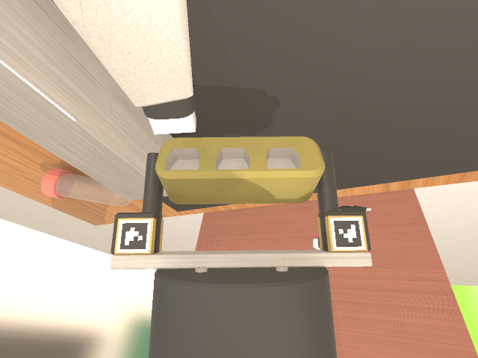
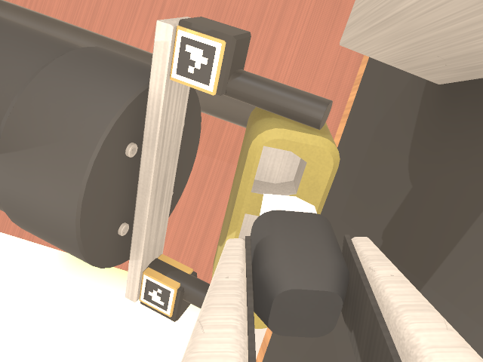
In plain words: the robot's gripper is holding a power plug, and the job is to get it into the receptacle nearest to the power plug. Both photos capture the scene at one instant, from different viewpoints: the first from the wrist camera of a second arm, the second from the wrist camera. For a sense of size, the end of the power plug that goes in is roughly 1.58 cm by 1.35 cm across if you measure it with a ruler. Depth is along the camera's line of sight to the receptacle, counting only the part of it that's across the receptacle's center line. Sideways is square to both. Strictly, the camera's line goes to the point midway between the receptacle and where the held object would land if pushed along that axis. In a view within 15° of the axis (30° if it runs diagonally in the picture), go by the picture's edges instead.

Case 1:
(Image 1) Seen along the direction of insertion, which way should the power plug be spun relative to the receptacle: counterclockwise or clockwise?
It should be spun clockwise.
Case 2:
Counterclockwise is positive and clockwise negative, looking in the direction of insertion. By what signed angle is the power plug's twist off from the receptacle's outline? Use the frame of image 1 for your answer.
+5°
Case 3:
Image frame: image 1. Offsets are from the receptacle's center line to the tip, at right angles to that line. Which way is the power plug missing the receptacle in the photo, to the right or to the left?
It's missing it to the right.
